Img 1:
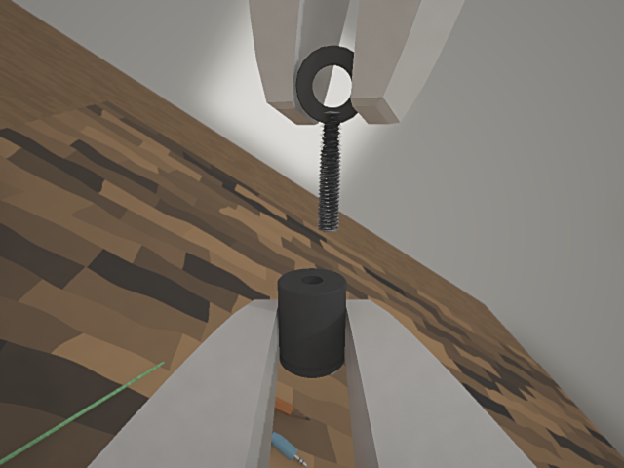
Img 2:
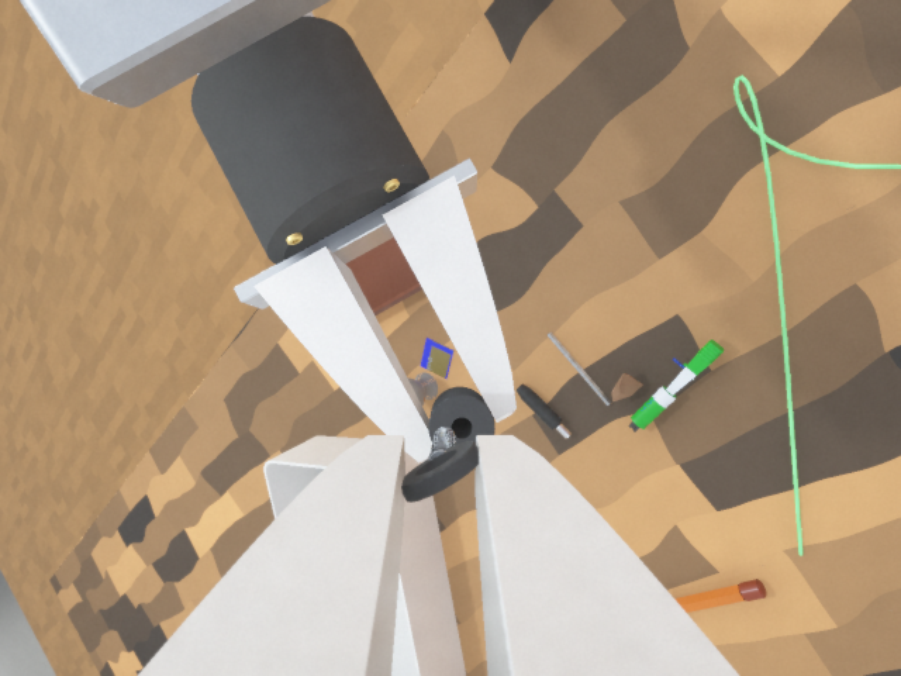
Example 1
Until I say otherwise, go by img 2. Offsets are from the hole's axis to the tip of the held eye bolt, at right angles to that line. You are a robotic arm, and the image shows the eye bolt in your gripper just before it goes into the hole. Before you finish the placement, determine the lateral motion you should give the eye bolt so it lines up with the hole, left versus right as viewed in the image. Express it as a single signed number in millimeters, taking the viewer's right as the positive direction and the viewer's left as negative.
+5.2 mm
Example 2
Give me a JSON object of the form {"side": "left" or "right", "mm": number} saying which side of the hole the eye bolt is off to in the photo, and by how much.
{"side": "left", "mm": 5.2}
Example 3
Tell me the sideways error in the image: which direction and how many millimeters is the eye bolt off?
Left, 5.2 mm
